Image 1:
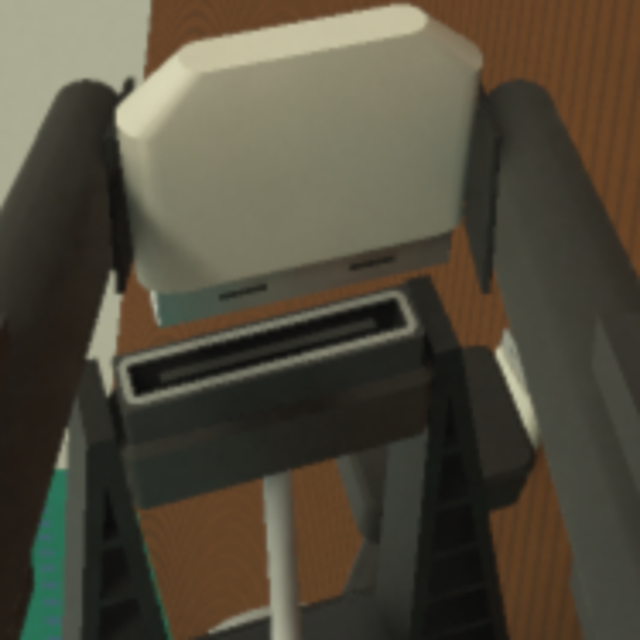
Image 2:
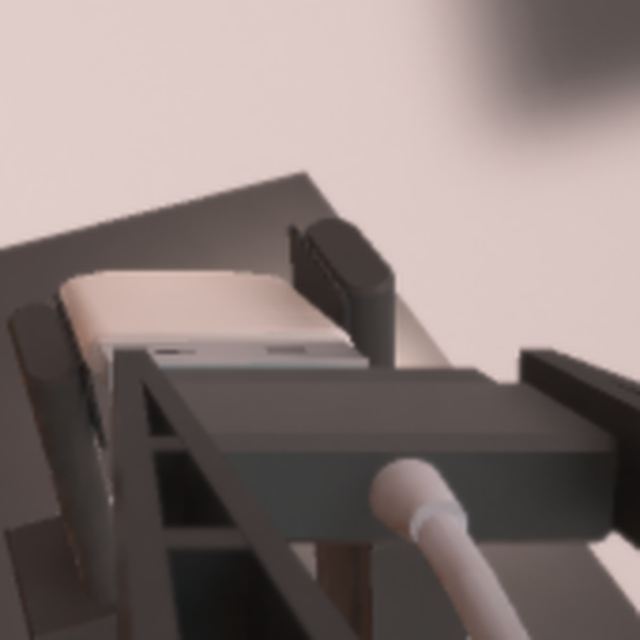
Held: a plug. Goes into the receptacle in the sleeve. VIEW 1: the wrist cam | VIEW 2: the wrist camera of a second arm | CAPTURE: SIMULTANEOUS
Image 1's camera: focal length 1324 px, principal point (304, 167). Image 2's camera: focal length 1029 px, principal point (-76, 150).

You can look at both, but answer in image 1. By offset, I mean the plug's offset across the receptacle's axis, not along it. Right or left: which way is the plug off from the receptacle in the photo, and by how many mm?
Right, 4.4 mm
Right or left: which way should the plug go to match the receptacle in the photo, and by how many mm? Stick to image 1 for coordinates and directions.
Left, 4.4 mm
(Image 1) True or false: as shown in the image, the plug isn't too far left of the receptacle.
True
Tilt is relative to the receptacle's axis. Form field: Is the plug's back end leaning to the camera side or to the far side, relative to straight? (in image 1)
The back end leans 5° to the far side.
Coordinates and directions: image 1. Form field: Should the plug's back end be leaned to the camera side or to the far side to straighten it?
The back end should be leaned 5° to the camera side.
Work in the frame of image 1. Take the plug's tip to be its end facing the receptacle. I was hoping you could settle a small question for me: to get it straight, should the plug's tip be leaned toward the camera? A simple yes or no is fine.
No
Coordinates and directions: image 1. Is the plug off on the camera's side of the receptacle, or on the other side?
the camera's side
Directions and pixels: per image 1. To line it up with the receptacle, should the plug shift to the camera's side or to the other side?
the other side
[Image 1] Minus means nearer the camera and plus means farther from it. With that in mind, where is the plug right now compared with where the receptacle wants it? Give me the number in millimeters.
-1.3 mm
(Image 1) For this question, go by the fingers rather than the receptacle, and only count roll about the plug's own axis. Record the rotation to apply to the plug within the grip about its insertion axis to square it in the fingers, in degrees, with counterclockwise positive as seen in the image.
-17°
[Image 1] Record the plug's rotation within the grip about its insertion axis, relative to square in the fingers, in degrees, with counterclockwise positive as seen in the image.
+17°
